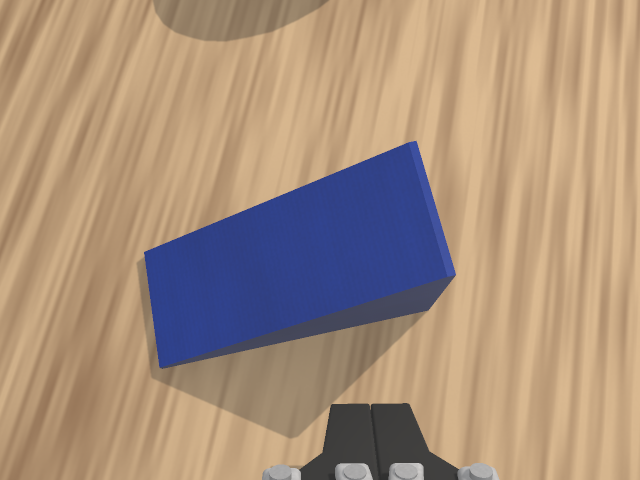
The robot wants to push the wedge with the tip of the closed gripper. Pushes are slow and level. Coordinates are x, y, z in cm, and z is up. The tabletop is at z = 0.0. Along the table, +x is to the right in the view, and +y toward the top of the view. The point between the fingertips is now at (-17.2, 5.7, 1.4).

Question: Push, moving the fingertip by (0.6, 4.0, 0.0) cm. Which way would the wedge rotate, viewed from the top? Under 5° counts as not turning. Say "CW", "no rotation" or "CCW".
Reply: CCW
